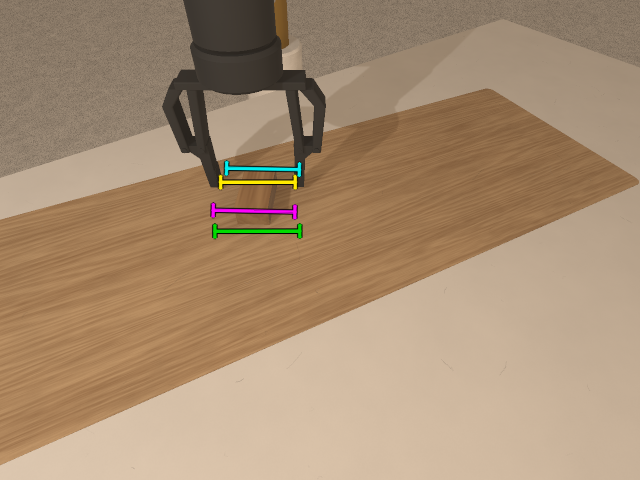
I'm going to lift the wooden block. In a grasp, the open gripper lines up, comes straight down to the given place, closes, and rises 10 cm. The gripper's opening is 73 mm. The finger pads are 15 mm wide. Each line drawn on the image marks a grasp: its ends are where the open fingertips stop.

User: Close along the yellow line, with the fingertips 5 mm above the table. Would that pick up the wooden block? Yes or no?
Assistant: Yes
